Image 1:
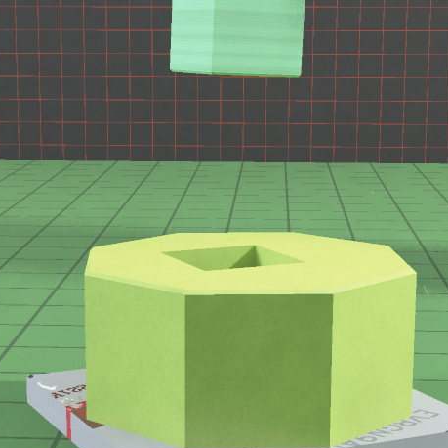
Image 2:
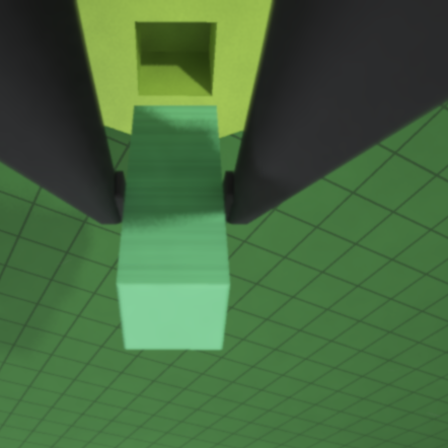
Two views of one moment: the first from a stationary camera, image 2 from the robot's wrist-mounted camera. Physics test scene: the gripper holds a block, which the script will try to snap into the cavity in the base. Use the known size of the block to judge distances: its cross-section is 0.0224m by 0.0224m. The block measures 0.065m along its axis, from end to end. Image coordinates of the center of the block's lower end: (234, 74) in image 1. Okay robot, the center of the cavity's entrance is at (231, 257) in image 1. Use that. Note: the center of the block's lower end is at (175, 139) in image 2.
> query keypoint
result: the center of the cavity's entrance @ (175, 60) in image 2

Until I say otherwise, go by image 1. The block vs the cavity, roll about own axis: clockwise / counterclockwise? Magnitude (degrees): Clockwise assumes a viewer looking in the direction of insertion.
0.4° counterclockwise
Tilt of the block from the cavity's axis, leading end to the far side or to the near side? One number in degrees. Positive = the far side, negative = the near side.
-1.6
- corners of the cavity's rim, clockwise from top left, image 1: (159, 252), (255, 244), (306, 262), (205, 271)
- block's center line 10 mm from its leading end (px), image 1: (236, 30)
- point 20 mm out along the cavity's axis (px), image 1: (232, 172)
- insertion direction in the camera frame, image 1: [0.00, 0.98, 0.21]
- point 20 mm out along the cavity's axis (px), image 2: (175, 95)
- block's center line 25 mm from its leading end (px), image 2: (174, 196)
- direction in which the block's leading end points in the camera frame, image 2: [0.01, -0.77, 0.63]
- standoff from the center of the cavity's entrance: 42 mm
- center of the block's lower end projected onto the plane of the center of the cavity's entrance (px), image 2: (175, 60)
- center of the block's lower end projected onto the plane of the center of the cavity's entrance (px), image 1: (232, 257)
